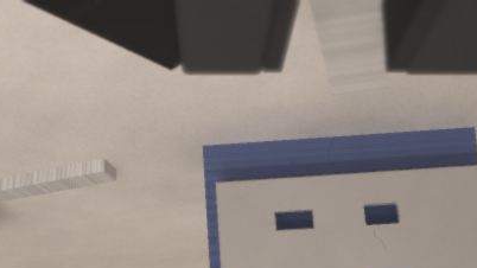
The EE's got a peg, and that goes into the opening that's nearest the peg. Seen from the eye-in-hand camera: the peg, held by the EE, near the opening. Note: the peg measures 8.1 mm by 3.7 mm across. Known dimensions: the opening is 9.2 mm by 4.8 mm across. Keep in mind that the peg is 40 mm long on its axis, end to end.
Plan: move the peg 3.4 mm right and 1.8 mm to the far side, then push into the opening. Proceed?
No. That move goes the wrong way. Swing the peg's tail end 12.8 degrees right and 6.2 degrees to the far side, pivoting on its leading end. Turn it 2.9 degrees counterclockwise, as seen from its tail end. Shift the peg 3.4 mm left and 1.8 mm to the far side. Then push it straight in.

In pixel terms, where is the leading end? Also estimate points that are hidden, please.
x=359, y=81

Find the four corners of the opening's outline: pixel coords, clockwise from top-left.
x=275, y=211, x=312, y=208, x=314, y=227, x=276, y=229

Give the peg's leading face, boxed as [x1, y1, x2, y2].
[332, 65, 388, 96]

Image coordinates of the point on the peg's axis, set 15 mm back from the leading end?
x=351, y=30

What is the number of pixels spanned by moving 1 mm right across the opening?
4.1

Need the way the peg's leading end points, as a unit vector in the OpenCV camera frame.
[0.29, 0.15, 0.94]

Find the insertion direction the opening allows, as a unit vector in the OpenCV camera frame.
[0.05, 0.18, 0.98]

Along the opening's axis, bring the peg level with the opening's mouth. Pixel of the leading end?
x=305, y=230
